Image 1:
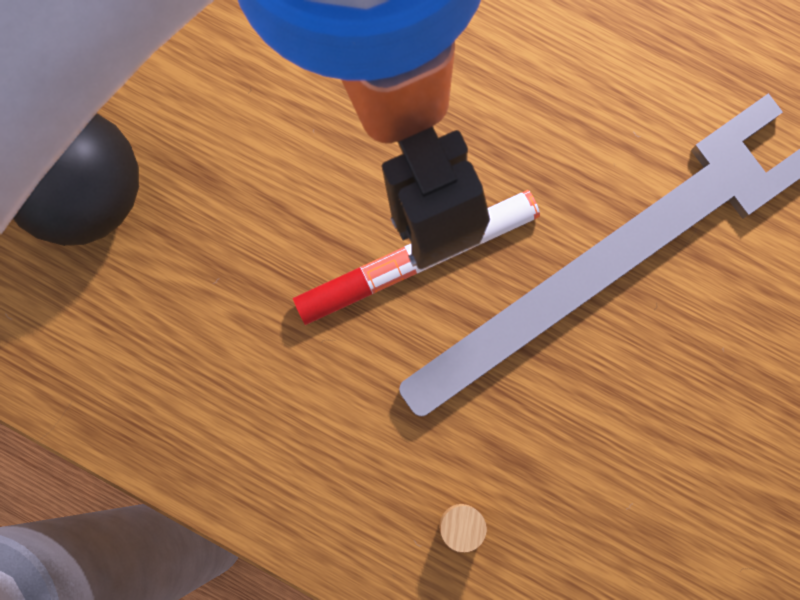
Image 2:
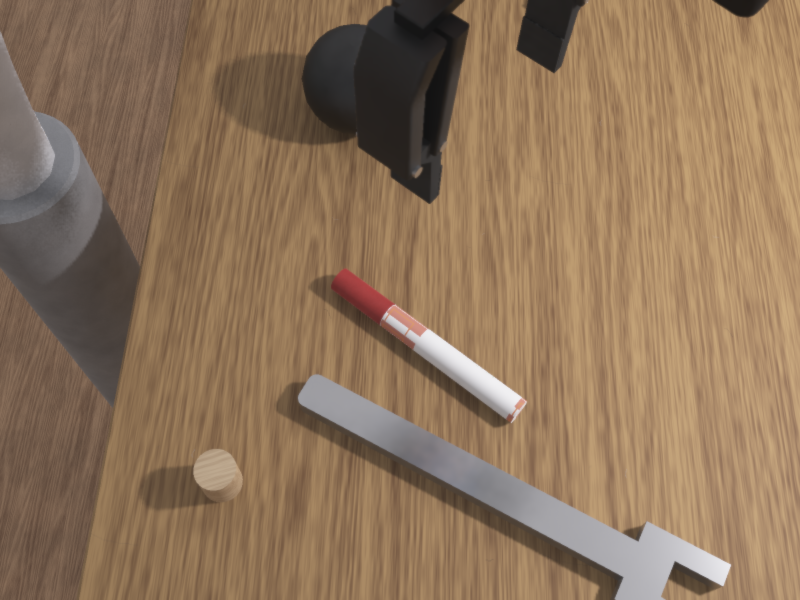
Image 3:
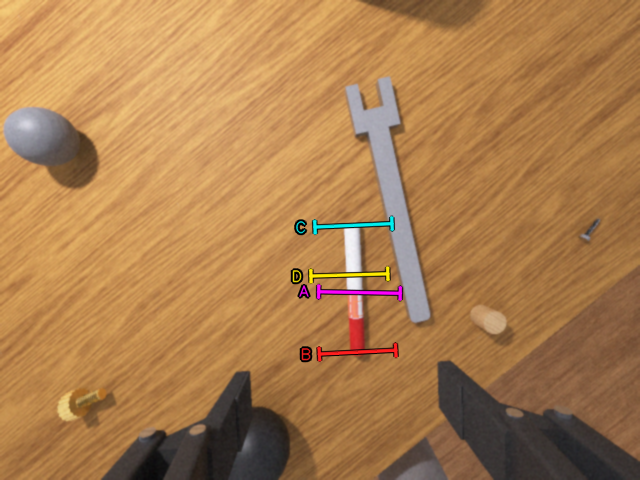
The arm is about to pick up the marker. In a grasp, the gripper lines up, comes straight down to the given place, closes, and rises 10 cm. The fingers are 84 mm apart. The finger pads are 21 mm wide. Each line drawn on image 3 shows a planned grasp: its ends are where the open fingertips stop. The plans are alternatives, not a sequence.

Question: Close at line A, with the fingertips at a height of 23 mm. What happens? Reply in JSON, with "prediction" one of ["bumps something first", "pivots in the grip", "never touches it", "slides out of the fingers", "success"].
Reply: {"prediction": "never touches it"}

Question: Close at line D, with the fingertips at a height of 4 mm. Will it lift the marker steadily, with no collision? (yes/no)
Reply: yes

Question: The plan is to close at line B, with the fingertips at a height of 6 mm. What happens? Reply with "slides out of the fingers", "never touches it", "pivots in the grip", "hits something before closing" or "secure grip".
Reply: secure grip
